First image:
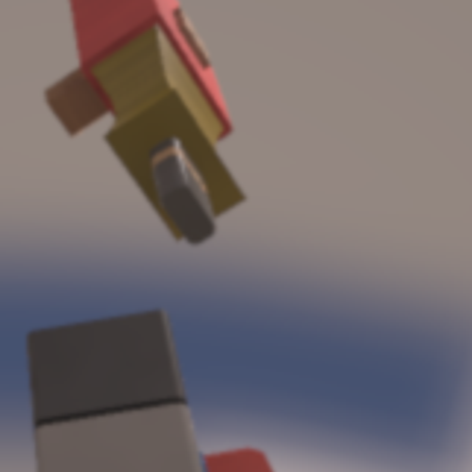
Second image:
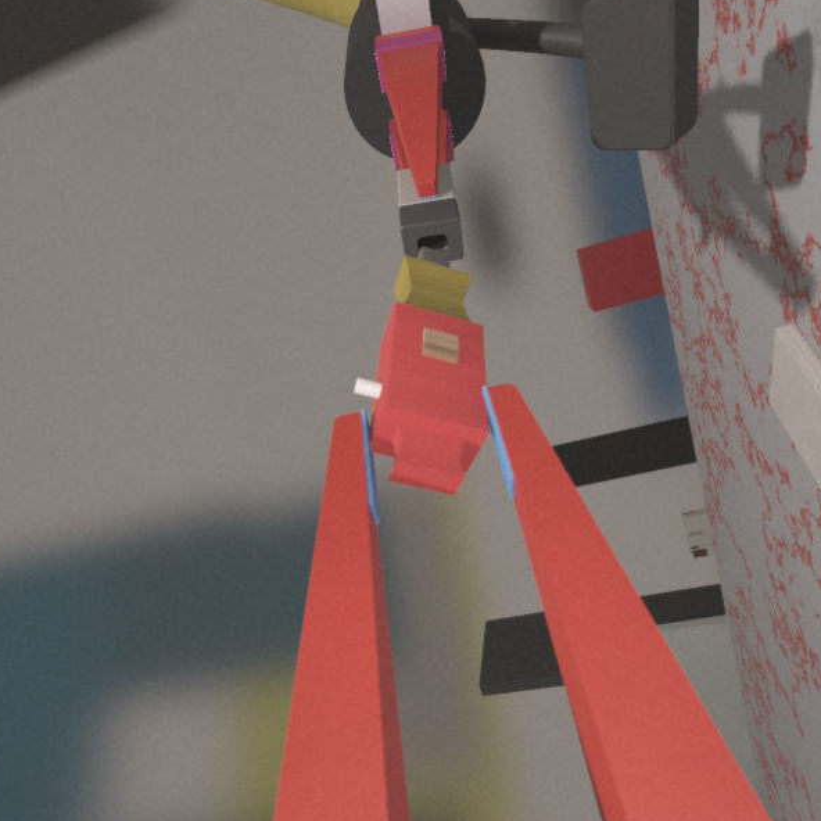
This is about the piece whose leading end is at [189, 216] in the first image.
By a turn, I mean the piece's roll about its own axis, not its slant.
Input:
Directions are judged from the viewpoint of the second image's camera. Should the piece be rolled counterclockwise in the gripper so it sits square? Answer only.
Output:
Yes
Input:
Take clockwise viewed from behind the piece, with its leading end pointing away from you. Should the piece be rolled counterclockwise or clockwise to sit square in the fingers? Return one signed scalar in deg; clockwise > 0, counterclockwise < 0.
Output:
-25.4
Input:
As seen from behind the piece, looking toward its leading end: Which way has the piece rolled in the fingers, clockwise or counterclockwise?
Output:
Clockwise
